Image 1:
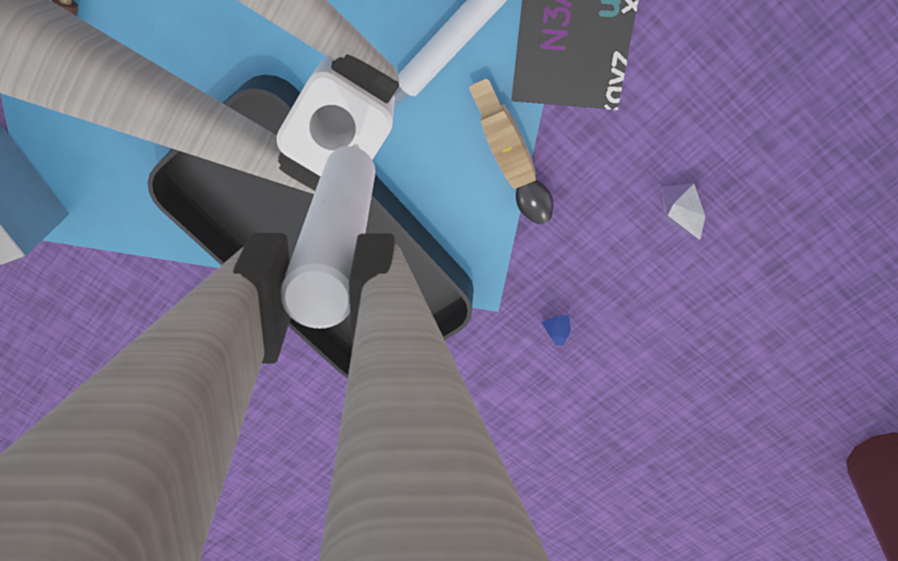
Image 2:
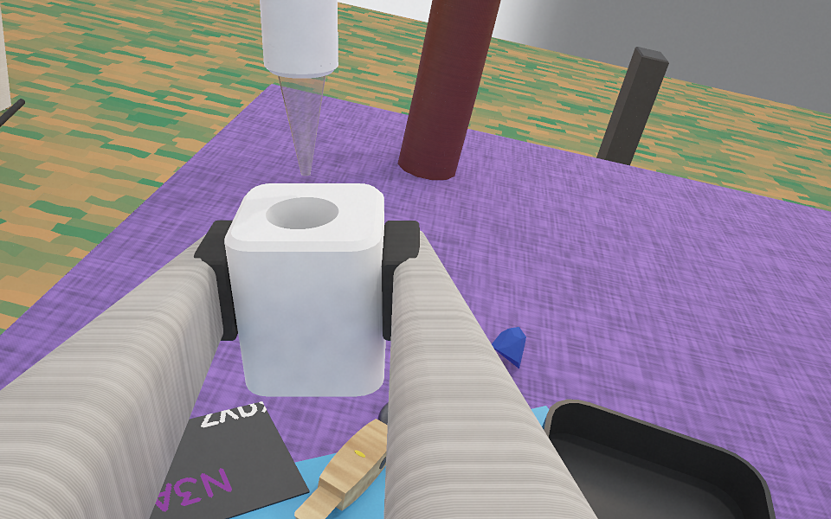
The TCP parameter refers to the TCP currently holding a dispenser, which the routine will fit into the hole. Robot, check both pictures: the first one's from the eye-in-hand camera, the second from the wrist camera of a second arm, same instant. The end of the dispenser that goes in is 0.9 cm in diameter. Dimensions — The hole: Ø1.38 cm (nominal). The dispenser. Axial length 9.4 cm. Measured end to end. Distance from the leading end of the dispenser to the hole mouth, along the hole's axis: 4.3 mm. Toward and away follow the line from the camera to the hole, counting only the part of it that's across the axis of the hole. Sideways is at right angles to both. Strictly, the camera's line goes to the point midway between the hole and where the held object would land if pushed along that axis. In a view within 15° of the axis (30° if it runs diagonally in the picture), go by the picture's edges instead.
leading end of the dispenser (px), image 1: x=356, y=146
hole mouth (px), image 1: x=332, y=127
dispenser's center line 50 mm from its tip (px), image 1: x=339, y=209
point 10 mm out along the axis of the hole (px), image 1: x=329, y=136
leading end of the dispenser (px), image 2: x=305, y=174
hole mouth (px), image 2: x=302, y=212
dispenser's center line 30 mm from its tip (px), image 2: x=299, y=16
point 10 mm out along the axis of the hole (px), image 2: x=298, y=163
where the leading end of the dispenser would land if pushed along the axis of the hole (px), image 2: x=307, y=194
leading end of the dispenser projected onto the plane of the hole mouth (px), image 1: x=357, y=142
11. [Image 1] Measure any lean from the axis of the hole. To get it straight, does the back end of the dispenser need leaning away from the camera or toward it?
Toward the camera
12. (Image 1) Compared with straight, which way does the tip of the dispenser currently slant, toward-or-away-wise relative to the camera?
Toward the camera
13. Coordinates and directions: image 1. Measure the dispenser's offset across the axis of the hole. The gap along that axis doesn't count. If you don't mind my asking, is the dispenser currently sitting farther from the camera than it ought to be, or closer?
farther
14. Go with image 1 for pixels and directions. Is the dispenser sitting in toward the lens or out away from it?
out
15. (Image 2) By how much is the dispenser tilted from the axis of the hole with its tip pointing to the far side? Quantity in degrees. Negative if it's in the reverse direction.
-0.3
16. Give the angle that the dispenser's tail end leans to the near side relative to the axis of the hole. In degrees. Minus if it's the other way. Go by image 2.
-0.3
